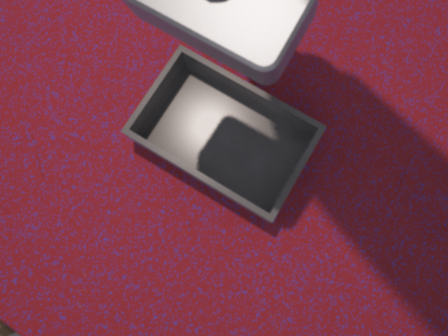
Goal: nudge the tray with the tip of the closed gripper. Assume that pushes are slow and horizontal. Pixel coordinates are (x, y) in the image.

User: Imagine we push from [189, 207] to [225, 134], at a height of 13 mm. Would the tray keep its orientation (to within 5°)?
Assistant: Yes.
